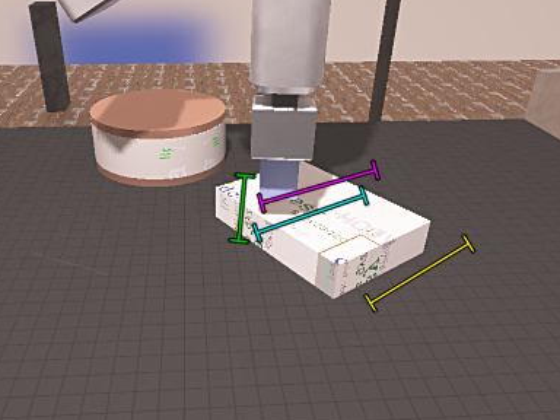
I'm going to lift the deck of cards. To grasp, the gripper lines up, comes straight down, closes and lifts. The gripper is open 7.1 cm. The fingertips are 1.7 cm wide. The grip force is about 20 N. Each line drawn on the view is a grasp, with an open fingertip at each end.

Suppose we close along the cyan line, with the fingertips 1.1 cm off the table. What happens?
It's held firmly, and lifts cleanly.
